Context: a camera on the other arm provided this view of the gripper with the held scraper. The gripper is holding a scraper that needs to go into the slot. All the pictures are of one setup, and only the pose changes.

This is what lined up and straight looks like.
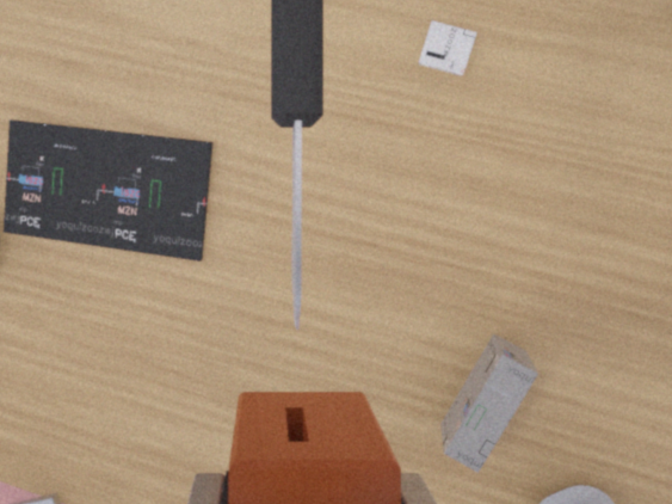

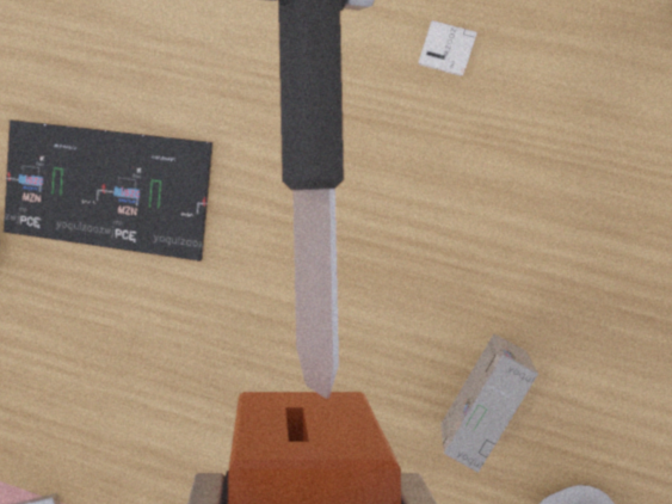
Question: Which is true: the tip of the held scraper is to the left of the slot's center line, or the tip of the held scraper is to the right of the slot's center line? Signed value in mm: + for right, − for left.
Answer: 4.6
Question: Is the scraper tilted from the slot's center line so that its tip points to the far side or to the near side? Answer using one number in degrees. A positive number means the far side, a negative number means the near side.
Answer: 0
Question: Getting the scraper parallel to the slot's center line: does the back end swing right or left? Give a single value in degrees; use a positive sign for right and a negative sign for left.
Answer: 1
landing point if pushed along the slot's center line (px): [316, 427]
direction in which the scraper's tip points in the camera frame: [0.02, 1.00, 0.01]
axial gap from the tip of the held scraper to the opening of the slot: 7.9 mm

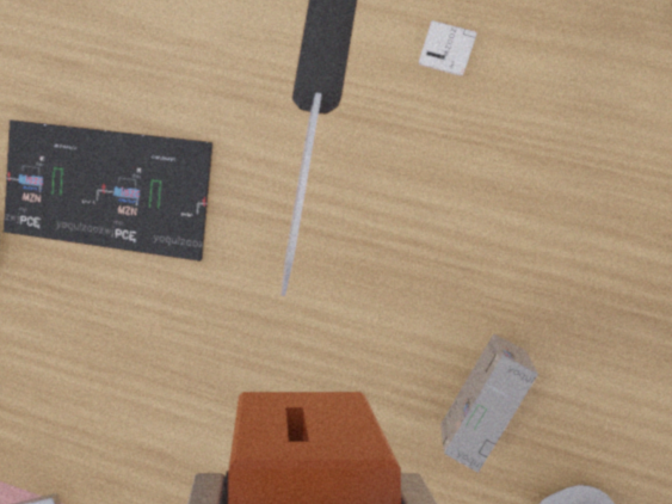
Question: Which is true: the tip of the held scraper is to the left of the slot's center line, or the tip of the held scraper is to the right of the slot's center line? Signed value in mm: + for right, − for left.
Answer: -3.0
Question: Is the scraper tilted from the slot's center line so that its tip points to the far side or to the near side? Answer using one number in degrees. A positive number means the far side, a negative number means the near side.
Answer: -10
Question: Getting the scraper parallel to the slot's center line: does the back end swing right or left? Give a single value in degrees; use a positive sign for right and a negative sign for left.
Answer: -10
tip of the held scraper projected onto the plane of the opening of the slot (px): [282, 423]
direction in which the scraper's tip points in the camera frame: [-0.17, 0.97, -0.16]
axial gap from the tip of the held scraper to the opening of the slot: 28.9 mm

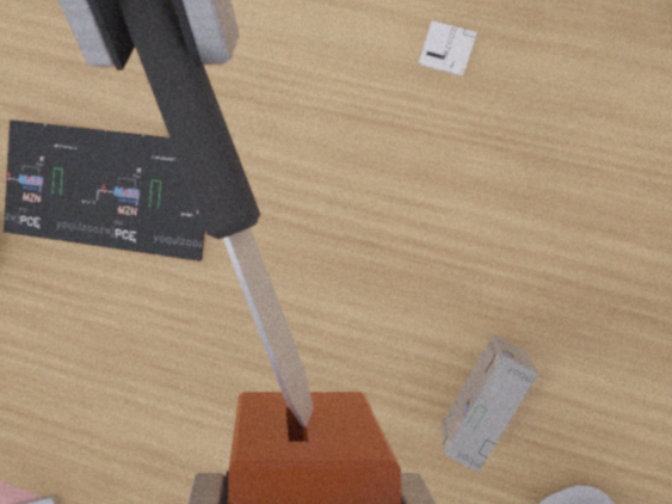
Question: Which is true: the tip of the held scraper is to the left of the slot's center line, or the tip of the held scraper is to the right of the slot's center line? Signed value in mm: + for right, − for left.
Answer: 2.8
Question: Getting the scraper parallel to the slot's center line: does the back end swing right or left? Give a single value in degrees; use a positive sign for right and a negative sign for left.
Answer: 21
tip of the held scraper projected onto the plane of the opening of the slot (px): [308, 423]
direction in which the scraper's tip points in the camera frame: [0.36, 0.93, -0.01]
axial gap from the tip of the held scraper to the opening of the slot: 1.3 mm

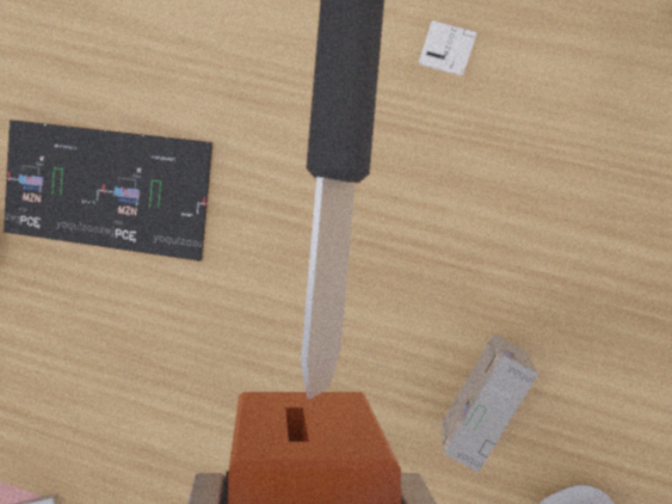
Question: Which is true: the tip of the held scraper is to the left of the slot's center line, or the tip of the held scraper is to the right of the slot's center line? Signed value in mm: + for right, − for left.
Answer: 4.9
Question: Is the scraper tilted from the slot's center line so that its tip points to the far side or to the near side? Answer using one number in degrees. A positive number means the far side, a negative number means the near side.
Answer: -1
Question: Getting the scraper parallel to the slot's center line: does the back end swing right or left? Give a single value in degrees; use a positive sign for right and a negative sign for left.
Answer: -5
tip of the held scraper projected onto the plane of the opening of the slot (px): [319, 439]
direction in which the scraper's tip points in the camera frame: [-0.09, 1.00, 0.00]
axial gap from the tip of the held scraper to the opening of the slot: 9.9 mm

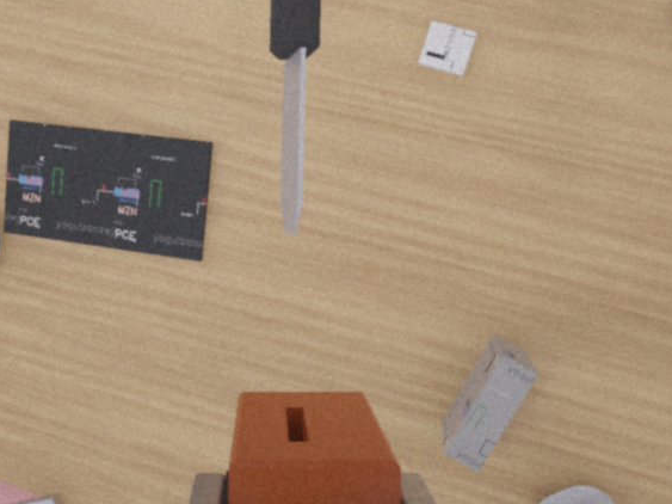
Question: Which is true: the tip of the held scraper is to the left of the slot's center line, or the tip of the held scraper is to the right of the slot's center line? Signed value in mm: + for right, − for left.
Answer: -1.5
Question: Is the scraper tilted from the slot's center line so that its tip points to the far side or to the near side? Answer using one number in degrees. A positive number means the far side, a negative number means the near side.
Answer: -1
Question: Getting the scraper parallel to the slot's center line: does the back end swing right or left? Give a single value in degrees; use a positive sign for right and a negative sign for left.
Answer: -1
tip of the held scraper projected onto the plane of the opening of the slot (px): [290, 399]
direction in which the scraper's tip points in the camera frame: [-0.02, 1.00, 0.00]
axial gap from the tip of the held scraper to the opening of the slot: 41.8 mm

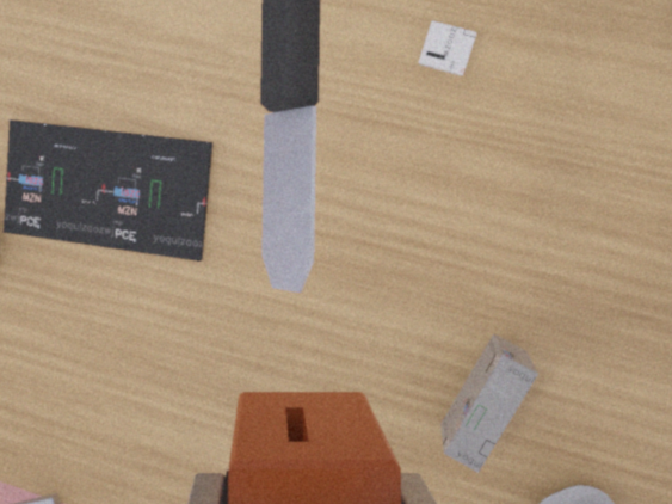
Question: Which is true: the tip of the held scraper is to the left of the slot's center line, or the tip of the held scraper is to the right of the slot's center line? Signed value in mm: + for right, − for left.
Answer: -2.4
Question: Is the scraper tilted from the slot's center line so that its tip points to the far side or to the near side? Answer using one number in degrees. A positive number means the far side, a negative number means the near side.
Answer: -1
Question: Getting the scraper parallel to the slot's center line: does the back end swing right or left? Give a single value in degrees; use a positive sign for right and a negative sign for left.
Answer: -1
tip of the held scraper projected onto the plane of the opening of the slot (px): [286, 401]
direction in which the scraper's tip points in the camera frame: [-0.02, 1.00, -0.01]
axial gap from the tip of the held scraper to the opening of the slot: 27.9 mm

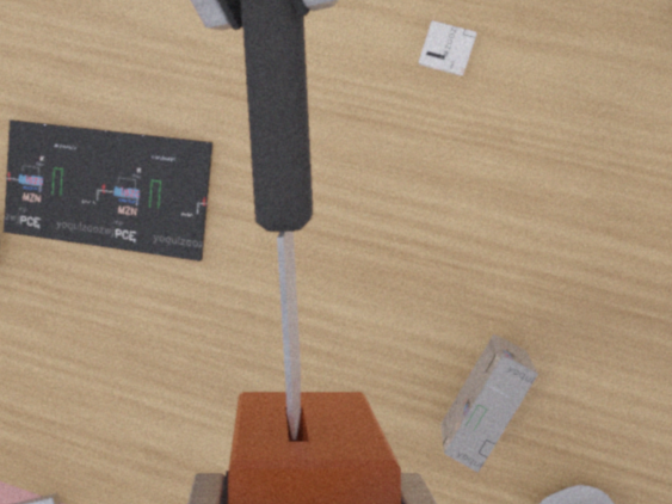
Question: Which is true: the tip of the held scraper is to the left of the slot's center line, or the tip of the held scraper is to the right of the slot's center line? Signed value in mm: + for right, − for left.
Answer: 0.0
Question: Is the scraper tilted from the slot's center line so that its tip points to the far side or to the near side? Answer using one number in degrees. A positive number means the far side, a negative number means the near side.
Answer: 10
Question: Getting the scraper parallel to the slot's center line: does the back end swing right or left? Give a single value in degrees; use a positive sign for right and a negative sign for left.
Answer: 3
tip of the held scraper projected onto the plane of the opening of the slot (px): [296, 431]
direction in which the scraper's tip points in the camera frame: [0.06, 0.98, 0.18]
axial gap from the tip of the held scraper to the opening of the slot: 1.2 mm
